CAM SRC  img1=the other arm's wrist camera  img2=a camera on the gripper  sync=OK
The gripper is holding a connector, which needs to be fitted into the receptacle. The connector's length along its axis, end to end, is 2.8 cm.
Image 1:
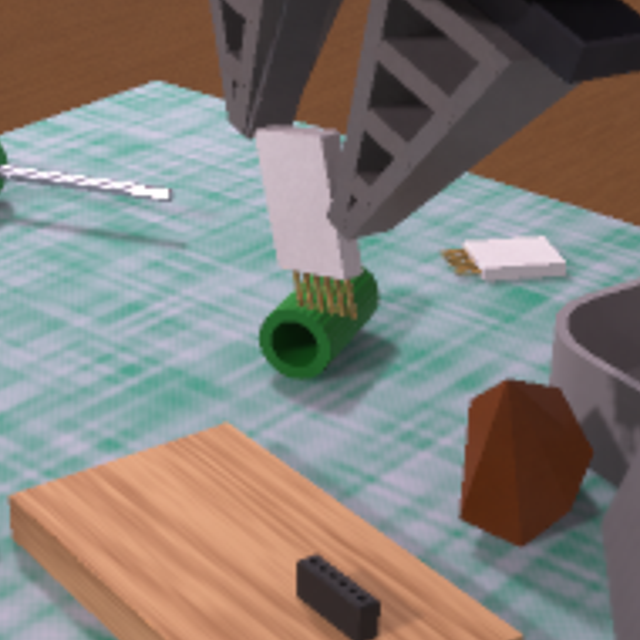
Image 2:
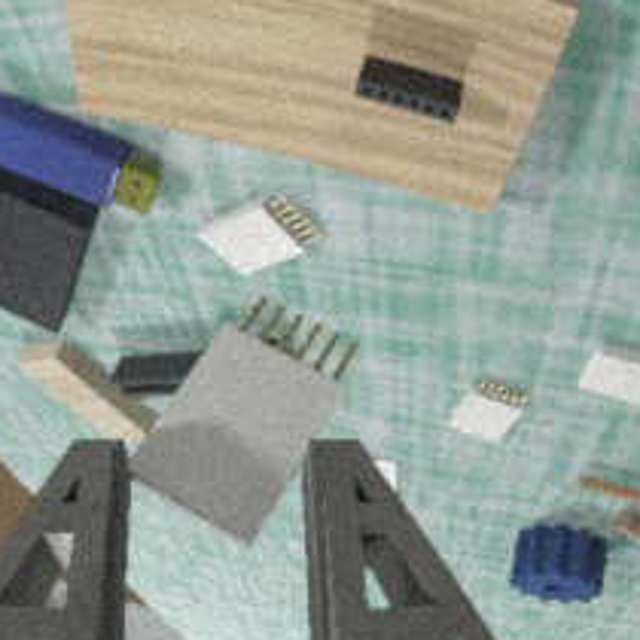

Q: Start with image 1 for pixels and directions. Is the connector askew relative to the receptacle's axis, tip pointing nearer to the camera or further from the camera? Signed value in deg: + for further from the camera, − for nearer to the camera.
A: -9
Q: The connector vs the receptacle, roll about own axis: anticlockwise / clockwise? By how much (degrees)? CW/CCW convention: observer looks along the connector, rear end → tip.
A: Anticlockwise, 1°
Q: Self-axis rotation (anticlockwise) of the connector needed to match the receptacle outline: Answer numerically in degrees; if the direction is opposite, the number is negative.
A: -1
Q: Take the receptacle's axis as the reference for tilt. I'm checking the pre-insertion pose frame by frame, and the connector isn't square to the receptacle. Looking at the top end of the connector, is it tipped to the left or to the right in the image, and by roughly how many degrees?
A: To the left, about 11°
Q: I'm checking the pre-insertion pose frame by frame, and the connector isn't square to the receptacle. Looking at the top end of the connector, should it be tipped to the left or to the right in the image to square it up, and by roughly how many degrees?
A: To the right, about 11°
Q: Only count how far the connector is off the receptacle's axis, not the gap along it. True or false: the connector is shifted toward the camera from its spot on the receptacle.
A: False
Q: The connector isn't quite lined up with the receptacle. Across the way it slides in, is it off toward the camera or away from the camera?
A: away
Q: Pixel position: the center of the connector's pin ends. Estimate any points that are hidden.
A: (327, 311)
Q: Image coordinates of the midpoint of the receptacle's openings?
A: (338, 579)
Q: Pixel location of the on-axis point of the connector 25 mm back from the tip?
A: (299, 151)
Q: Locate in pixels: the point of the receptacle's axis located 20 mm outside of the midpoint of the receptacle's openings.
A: (343, 473)
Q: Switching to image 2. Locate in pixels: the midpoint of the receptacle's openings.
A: (406, 101)
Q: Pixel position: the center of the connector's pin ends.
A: (310, 320)
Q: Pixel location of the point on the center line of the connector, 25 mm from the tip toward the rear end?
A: (201, 487)
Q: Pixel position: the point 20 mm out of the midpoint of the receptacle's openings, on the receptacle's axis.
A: (385, 182)
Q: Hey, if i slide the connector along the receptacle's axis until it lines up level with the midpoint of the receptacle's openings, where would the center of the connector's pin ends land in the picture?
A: (378, 98)
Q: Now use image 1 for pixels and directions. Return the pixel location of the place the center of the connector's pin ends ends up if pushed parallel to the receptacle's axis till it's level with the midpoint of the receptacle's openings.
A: (317, 568)
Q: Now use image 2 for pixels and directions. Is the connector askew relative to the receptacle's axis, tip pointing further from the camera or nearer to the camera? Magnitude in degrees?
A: Nearer, 4°
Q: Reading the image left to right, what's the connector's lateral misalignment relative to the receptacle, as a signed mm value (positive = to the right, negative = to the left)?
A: -4.5 mm
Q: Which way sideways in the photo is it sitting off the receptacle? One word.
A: left
